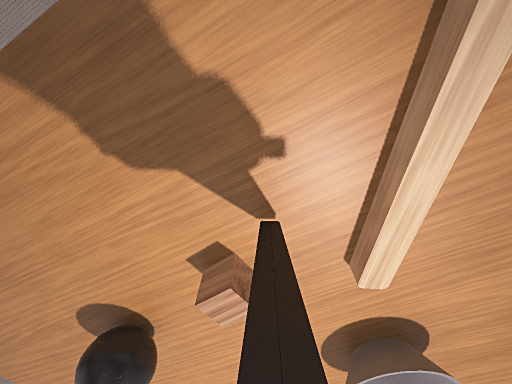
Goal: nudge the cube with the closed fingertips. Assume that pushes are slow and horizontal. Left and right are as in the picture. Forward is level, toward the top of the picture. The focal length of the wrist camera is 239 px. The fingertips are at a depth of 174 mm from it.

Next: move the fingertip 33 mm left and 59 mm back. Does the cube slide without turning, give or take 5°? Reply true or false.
false
